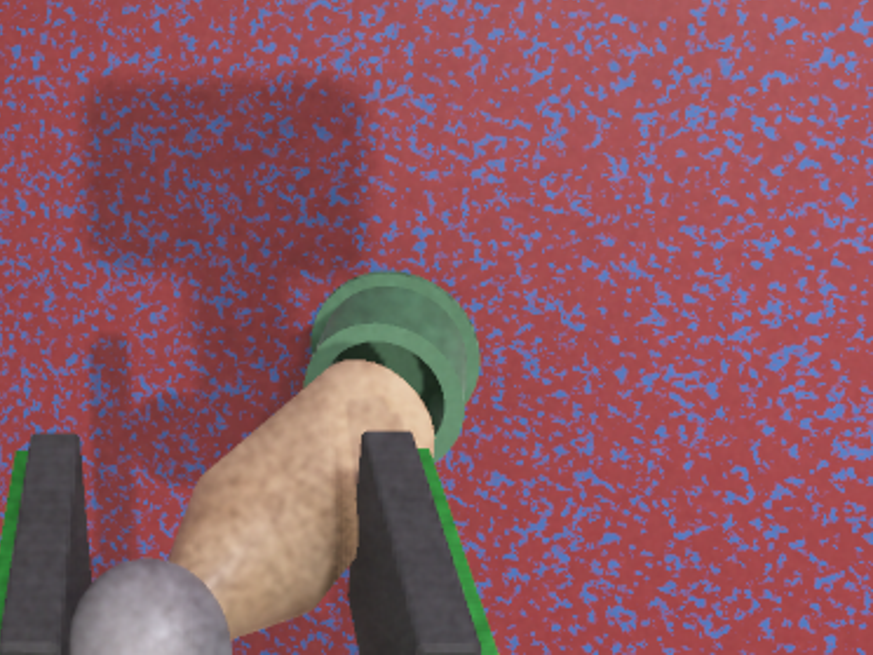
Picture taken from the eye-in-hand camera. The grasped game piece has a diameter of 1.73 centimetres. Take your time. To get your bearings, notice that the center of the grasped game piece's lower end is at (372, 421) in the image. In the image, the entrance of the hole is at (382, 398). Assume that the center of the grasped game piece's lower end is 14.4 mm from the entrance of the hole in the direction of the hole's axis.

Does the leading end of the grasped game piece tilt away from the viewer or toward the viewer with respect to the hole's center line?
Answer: Toward
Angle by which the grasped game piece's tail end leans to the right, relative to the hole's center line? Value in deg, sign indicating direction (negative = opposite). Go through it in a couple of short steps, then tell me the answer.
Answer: Leading end at (372, 421)
30 mm back along its center line: (256, 539)
If it were straight, that would be at (341, 545)
The difference has a component of 85.3 px to the left
At about 9.84 px/mm, that's 85.3 / 9.84 = 8.7 mm
Its tail end leans asin(8.7 / 30) = 17° that way, so its leading end points to the right
=> -17
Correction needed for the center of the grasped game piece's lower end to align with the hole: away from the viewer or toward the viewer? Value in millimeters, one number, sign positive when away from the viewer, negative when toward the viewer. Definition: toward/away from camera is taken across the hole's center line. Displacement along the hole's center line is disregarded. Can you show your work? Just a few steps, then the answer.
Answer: Leading end at (372, 421), hole at (382, 398)
Gap along the axis ≈ 14.4 mm
Pushed straight in, it lands at (382, 379)
Its miss has a component of 19.2 px toward the viewer
Scale that way ≈ 6.38 px/mm
Offset = 19.2 / 6.38 = 3.0 mm
=> 3.0
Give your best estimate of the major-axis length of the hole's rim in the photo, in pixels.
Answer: 127
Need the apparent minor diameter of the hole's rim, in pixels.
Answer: 109
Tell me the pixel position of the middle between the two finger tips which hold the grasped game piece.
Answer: (219, 517)
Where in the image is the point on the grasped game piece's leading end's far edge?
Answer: (362, 472)
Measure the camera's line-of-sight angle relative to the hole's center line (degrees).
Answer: 24
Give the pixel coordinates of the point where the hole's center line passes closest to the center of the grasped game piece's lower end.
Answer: (371, 443)
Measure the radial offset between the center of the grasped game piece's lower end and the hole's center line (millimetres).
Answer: 3.1
